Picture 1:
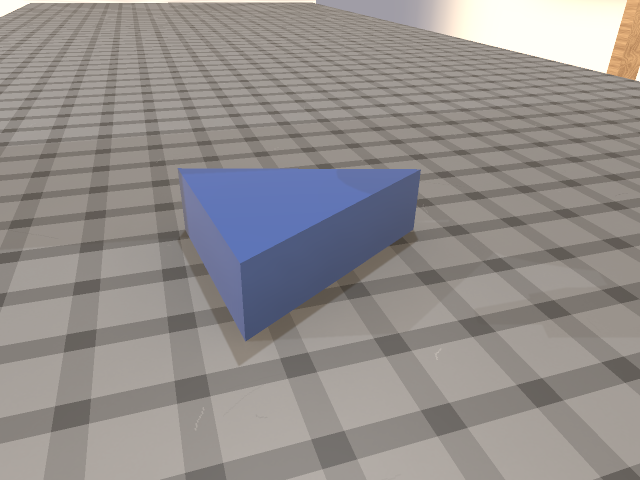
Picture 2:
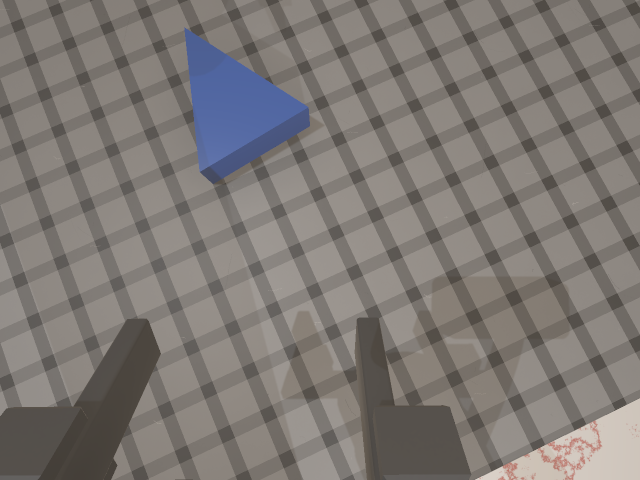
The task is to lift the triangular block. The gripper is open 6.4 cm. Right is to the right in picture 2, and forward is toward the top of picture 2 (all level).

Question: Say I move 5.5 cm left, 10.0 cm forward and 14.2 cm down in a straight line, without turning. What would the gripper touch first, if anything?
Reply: The table
